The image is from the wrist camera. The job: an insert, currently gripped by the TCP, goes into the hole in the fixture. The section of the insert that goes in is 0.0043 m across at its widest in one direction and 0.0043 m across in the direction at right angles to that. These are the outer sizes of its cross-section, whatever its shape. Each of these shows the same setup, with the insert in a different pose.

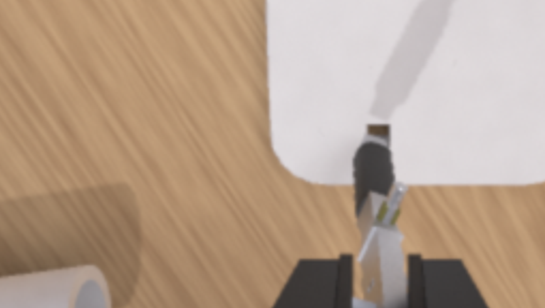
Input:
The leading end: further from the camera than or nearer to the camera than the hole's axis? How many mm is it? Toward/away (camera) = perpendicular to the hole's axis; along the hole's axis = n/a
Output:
Nearer, 0.7 mm
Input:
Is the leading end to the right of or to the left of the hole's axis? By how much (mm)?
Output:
Left, 1.3 mm
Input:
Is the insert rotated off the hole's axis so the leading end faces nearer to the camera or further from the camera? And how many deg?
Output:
Nearer, 3°
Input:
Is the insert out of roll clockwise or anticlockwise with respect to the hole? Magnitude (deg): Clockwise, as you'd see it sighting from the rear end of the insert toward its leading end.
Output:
Clockwise, 22°
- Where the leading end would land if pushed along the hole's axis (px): [371, 132]

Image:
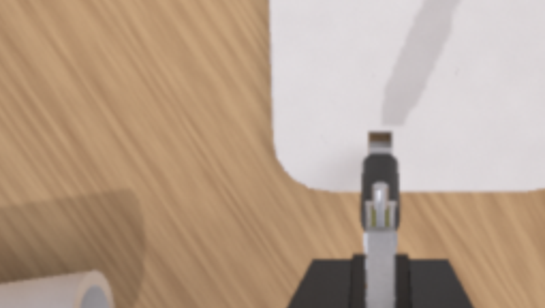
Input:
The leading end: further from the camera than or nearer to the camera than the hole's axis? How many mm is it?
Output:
0.0 mm
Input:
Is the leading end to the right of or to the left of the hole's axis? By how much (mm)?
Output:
0.0 mm
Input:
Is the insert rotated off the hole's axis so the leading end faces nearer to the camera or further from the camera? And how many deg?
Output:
0°
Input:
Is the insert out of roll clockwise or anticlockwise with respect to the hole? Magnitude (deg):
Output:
0°
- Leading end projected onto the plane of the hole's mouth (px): [380, 142]

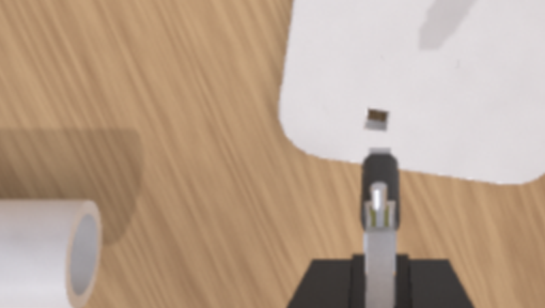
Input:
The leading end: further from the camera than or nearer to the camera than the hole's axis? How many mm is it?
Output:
Nearer, 1.4 mm
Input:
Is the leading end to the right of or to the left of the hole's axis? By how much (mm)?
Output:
Right, 0.7 mm
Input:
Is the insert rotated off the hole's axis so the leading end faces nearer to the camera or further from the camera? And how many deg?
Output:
0°
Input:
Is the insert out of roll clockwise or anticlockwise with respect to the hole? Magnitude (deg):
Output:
Anticlockwise, 11°
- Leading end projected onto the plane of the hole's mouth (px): [380, 114]

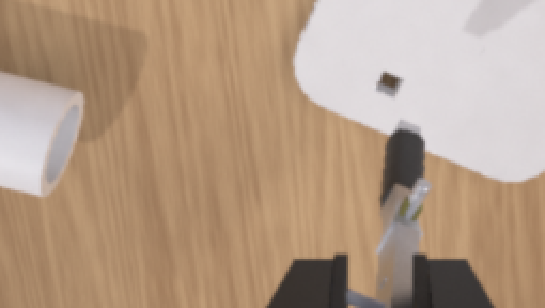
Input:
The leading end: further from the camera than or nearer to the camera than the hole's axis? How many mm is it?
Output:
Further, 1.0 mm
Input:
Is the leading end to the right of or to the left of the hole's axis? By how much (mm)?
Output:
Right, 3.0 mm
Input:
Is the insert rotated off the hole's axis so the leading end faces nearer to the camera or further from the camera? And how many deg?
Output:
Nearer, 7°
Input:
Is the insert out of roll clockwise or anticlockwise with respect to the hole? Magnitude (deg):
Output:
0°
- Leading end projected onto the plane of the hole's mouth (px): [403, 88]

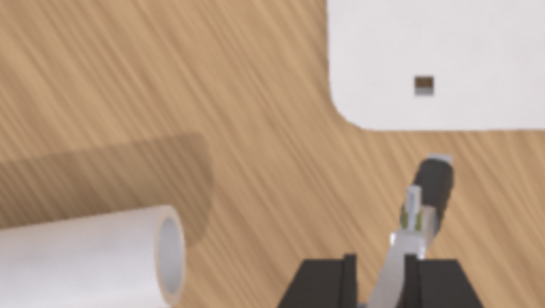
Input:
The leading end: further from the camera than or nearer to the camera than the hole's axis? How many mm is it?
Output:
Further, 3.8 mm
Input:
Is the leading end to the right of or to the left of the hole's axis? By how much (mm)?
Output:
Right, 1.1 mm
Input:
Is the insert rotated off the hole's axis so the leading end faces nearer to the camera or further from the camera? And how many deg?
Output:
Further, 2°
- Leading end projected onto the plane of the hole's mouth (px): [431, 101]

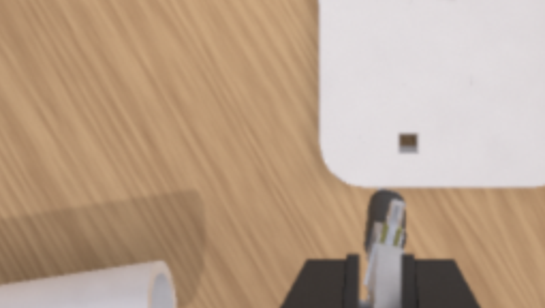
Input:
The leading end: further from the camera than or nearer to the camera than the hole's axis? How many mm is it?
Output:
Nearer, 0.9 mm
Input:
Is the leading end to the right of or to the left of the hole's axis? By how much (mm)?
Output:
Left, 5.6 mm
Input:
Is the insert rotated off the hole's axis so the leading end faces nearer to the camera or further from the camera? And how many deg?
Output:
Further, 2°
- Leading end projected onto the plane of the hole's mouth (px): [385, 141]
